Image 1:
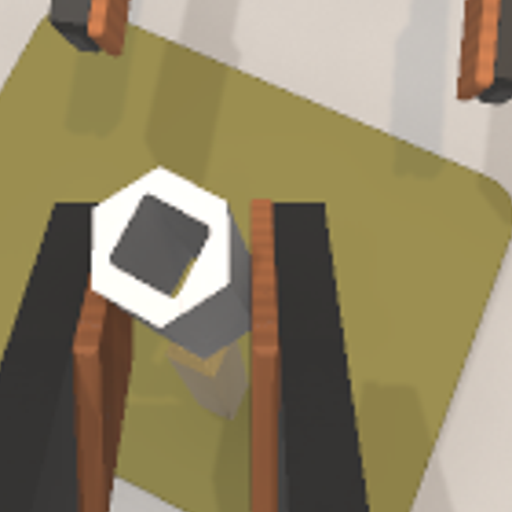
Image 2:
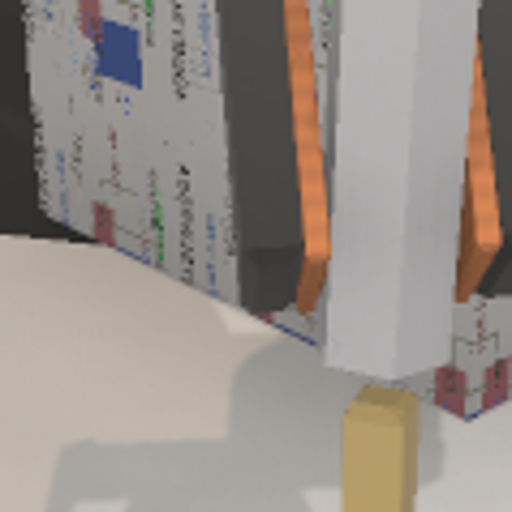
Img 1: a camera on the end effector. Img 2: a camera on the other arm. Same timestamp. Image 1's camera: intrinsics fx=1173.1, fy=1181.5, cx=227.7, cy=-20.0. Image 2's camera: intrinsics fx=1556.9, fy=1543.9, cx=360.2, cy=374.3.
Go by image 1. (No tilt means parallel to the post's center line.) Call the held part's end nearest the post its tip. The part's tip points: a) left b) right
b
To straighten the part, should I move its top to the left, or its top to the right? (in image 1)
Top to the right
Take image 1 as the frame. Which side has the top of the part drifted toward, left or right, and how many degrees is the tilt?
Left, 2°
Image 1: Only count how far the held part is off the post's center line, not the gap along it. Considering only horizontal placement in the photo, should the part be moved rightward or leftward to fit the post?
It should be moved leftward.
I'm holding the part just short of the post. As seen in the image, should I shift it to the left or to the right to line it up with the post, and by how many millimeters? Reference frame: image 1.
To the left, 0.9 mm
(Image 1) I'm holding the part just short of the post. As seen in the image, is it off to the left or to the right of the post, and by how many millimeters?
To the right, 0.9 mm
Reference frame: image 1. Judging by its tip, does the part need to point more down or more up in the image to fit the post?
down
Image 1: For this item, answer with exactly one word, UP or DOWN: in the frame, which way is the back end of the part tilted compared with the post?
DOWN
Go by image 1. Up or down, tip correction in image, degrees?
Down 3°
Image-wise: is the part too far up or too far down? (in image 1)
Too far up
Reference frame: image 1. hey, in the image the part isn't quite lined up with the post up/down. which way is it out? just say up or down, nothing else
up
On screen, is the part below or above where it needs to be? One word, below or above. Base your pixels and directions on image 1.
above
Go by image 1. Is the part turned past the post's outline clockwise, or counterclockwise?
clockwise
